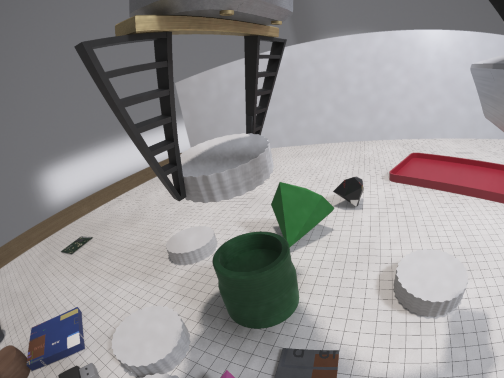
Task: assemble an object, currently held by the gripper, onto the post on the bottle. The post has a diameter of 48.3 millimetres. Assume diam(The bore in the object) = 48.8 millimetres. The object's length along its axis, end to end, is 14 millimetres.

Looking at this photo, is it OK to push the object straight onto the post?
Not yet. Tilt the object's upper end 10° farther from the camera, pivoting on its bottom. Move the object 3.2 mm right and 2.8 mm closer to the camera. Then guide it straight on.
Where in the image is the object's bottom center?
[224, 174]
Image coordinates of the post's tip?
[250, 251]
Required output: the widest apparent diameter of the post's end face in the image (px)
76 px
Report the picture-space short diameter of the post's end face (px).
42 px
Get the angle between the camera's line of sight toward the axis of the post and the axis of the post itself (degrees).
56°
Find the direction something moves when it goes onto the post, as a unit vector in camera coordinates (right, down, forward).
[0.20, 0.92, 0.34]
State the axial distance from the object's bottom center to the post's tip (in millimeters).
49.3 mm
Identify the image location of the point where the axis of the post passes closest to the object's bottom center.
[231, 174]
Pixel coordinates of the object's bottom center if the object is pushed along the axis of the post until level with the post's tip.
[244, 250]
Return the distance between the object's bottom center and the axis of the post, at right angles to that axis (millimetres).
4.2 mm
